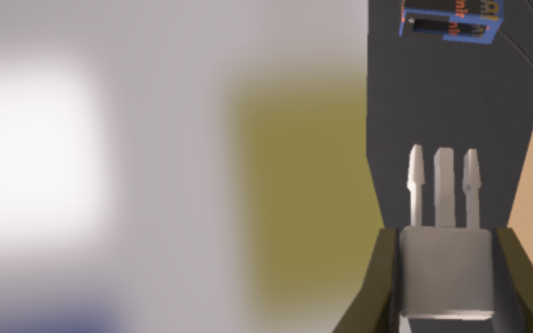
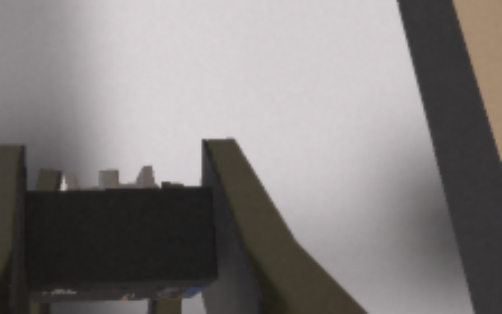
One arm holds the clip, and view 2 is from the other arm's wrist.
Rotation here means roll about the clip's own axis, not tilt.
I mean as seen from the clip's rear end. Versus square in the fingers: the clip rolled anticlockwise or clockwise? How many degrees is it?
11° clockwise

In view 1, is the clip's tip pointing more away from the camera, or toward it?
away

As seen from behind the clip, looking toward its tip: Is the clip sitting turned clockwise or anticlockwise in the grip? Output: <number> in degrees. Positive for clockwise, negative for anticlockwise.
+11

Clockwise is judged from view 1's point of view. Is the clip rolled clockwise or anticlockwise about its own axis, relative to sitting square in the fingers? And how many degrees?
11° clockwise
